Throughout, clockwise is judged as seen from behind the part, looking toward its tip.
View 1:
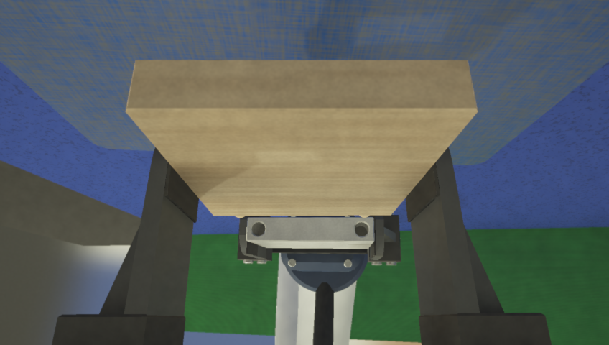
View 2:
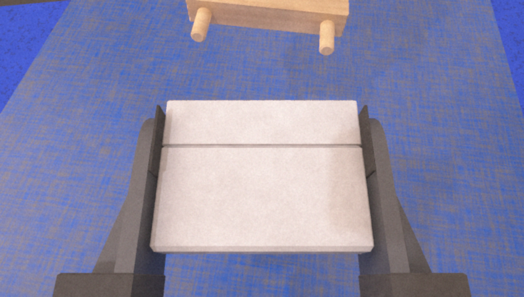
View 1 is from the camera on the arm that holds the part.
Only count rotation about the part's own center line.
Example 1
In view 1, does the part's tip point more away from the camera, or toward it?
Away
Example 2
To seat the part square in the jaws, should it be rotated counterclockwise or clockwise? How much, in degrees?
0.0°
